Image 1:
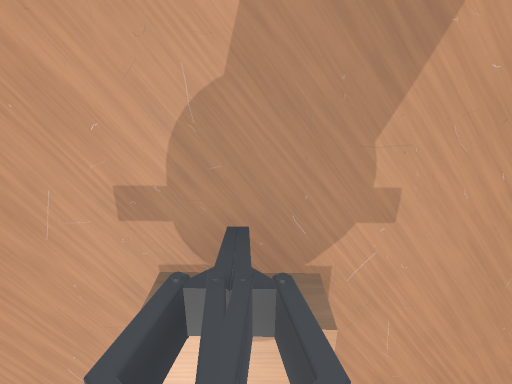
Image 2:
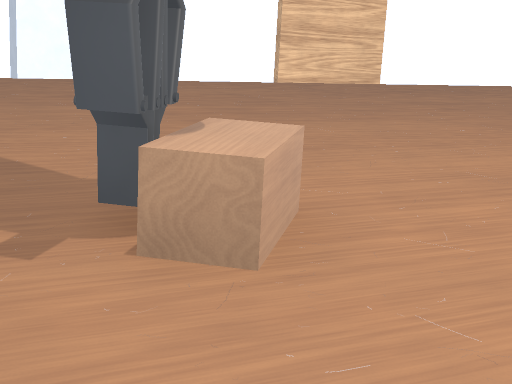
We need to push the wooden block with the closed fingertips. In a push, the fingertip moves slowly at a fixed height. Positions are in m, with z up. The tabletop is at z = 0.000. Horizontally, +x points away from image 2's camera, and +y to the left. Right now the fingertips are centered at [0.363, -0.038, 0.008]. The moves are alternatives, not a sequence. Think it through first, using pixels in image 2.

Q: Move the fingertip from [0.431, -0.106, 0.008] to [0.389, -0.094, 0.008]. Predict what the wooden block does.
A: Center of mass: [230, 183]
Path: [274, 179] to [252, 195]
The line of the push goes through the center of mass.
That leaves almost no lever to turn it.
Answer: It slides along with almost no turn.

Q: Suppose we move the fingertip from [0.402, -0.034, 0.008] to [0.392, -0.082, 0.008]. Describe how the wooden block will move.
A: Center of mass: [230, 183]
Path: [132, 182] to [228, 192]
Looking along the push, its line passes 0.037 m left of the center of mass.
Pushing on the left turns it clockwise.
Answer: It slides, and turns clockwise by about 20° (seen from above).

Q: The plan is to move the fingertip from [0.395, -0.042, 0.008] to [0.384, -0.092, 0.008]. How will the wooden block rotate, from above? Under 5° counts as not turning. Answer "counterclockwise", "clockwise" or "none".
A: Center of mass: [230, 183]
Path: [147, 186] to [249, 197]
Looking along the push, its line passes 0.032 m left of the center of mass.
Pushing on the left turns it clockwise.
Answer: clockwise

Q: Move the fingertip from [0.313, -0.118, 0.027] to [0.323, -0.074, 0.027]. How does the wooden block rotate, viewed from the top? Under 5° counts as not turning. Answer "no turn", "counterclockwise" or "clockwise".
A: Center of mass: [230, 183]
Path: [318, 195] to [203, 184]
Looking along the push, its line passes 0.032 m left of the center of mass.
Pushing on the left turns it clockwise.
Answer: clockwise

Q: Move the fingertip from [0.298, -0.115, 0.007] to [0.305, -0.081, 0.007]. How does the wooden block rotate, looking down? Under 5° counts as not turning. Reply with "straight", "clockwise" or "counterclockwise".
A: Center of mass: [230, 183]
Path: [310, 259] to [216, 247]
Looking along the push, its line passes 0.047 m left of the center of mass.
Pushing on the left turns it clockwise.
Answer: clockwise
